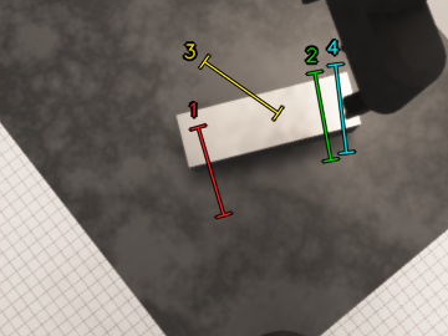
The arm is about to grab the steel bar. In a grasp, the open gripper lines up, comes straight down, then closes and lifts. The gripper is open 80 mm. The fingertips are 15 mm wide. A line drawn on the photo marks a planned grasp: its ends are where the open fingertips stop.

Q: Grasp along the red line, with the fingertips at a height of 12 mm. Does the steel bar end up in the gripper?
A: No
